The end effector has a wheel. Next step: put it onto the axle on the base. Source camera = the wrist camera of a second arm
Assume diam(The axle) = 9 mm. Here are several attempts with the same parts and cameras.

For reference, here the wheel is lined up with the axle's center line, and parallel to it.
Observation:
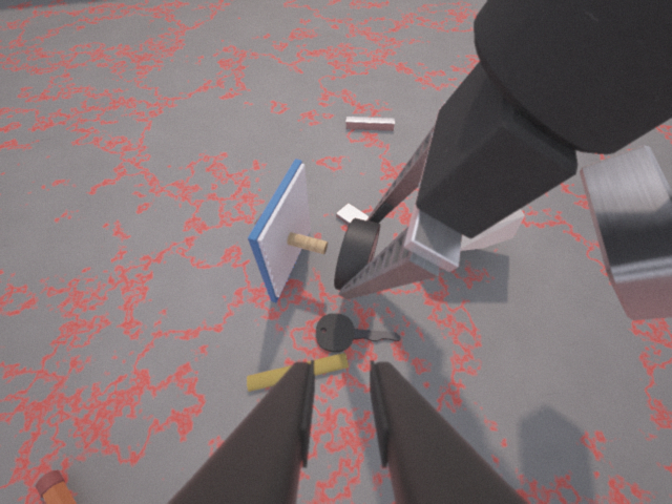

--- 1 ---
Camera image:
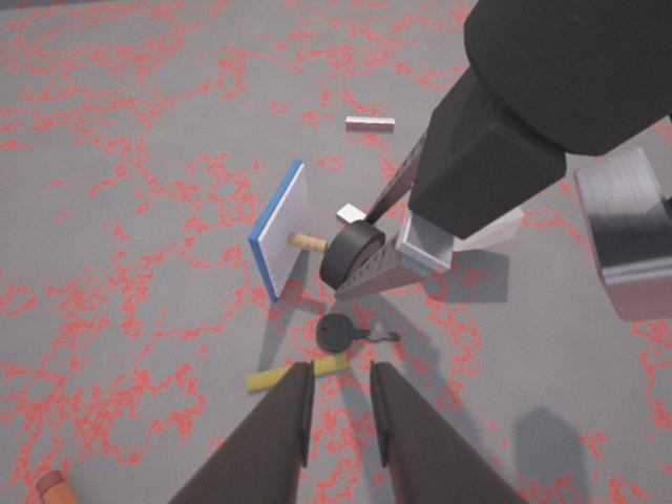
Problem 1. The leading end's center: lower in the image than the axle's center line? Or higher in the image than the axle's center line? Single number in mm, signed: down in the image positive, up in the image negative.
-1
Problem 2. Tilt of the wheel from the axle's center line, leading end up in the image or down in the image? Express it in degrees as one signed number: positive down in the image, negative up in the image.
-18
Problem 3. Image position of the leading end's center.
(342, 250)
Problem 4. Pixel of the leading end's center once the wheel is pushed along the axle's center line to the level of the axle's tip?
(326, 246)
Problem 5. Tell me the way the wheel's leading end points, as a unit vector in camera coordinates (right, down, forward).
[-0.77, -0.53, 0.37]
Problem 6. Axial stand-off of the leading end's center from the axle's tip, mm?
12 mm

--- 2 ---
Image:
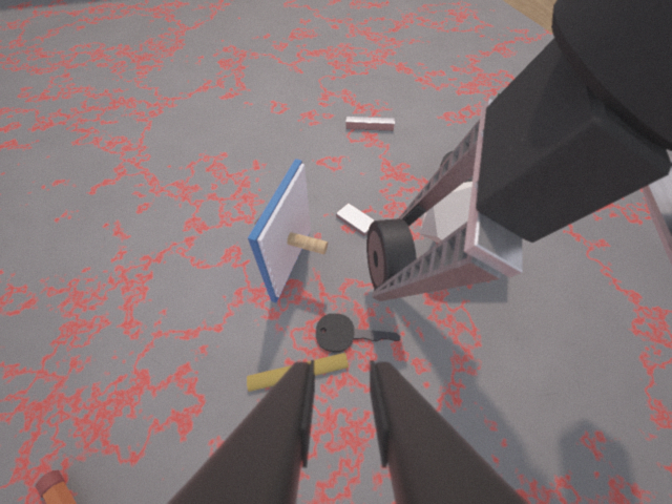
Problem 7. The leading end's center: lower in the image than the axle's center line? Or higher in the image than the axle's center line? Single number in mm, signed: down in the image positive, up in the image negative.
-1
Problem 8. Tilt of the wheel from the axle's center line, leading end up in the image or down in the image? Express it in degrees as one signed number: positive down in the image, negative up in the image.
20
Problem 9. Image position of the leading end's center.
(375, 259)
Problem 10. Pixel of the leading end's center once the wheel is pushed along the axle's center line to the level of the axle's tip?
(325, 245)
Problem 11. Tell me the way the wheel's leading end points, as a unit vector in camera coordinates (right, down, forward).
[-0.99, 0.10, -0.13]
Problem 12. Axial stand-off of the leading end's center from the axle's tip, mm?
35 mm

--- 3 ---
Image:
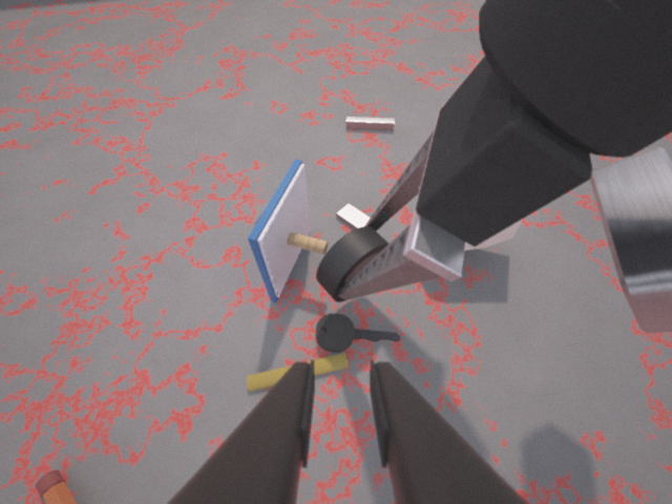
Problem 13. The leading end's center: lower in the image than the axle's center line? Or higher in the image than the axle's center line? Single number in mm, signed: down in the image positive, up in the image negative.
1
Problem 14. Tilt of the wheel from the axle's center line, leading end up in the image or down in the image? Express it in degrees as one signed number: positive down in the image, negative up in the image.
-28
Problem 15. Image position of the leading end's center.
(345, 255)
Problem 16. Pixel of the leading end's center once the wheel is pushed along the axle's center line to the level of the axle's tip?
(323, 249)
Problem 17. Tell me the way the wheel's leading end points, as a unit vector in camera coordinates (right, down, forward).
[-0.63, -0.65, 0.42]
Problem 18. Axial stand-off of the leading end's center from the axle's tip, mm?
15 mm

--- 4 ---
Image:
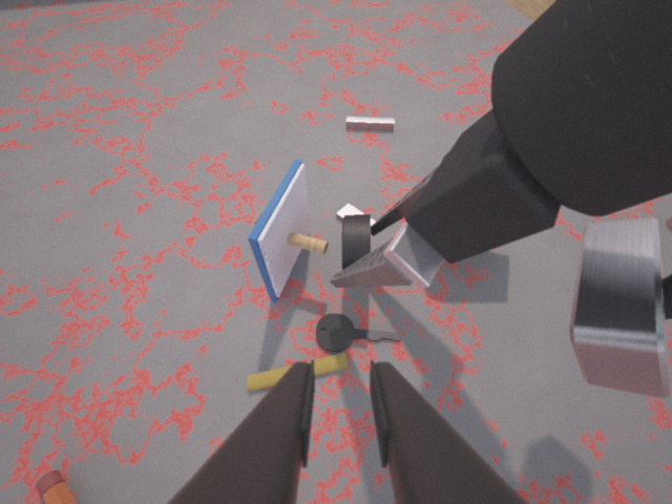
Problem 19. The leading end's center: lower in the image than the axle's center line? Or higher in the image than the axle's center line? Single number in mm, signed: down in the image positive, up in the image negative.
-2
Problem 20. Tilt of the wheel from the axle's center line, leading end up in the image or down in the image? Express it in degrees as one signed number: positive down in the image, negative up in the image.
15
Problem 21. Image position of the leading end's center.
(344, 250)
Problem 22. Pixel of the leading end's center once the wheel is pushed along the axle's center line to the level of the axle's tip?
(328, 246)
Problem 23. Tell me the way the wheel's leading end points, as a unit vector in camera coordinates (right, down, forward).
[-0.99, 0.00, 0.11]
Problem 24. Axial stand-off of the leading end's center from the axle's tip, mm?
12 mm

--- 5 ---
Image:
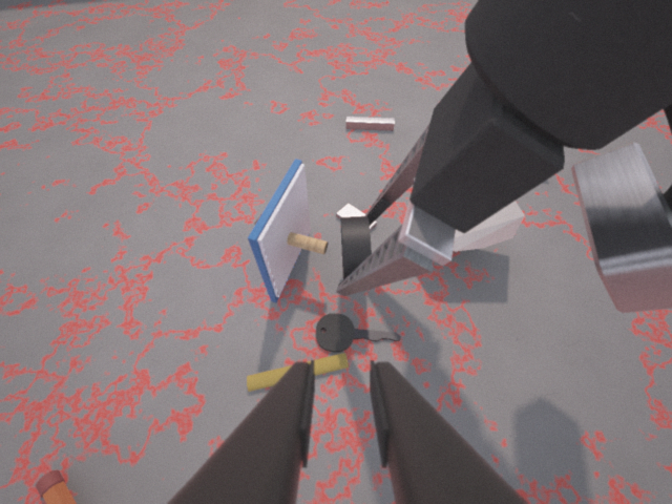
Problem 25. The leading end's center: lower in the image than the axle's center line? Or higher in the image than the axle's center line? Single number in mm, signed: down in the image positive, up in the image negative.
1
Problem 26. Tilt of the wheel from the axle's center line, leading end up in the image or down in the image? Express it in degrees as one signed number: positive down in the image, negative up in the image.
18
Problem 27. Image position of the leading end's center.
(342, 253)
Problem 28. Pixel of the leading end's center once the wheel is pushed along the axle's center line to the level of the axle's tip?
(325, 249)
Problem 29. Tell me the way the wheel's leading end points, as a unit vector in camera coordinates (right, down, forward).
[-1.00, 0.05, 0.02]
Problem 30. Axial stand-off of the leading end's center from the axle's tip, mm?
12 mm

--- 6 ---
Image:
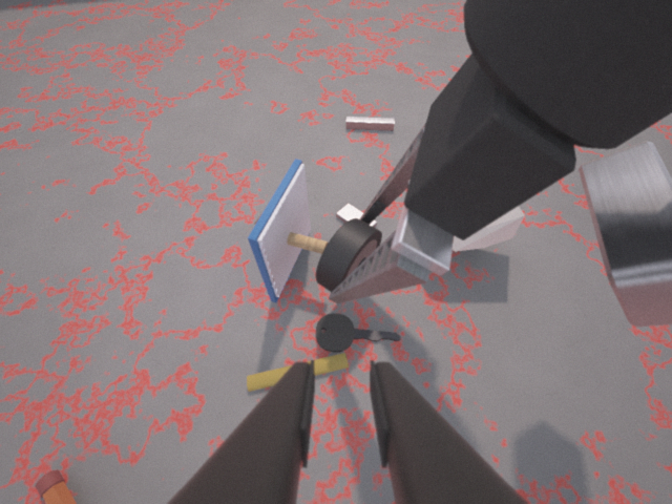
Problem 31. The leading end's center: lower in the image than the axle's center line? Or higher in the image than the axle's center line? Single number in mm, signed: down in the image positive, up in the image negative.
0
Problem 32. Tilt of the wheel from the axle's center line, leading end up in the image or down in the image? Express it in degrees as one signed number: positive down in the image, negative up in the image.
-15
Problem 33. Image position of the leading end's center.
(338, 251)
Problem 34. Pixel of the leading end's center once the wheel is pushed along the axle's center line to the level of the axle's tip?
(323, 247)
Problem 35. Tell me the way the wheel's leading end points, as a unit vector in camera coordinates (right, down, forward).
[-0.81, -0.49, 0.32]
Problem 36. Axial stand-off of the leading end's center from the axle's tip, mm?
10 mm

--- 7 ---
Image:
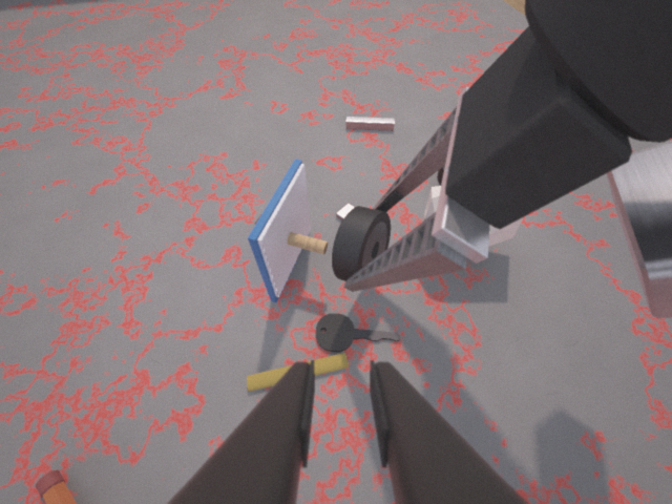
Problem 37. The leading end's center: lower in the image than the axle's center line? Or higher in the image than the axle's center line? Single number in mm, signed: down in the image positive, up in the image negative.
-8
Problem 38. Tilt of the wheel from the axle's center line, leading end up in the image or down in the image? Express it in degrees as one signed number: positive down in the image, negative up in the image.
-2
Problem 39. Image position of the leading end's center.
(350, 243)
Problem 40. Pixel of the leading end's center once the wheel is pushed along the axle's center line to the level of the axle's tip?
(327, 236)
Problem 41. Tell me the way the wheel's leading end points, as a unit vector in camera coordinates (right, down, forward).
[-0.86, -0.27, 0.43]
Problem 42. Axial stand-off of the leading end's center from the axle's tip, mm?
16 mm
